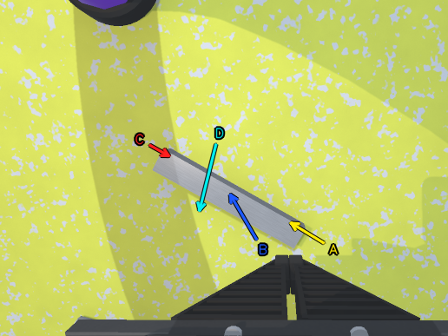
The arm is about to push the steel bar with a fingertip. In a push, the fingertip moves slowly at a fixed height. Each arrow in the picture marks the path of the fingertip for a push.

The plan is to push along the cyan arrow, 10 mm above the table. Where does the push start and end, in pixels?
From (215, 144) to (199, 210)

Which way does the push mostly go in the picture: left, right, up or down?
down

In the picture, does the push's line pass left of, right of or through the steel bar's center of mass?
Left of it

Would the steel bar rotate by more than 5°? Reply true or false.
true
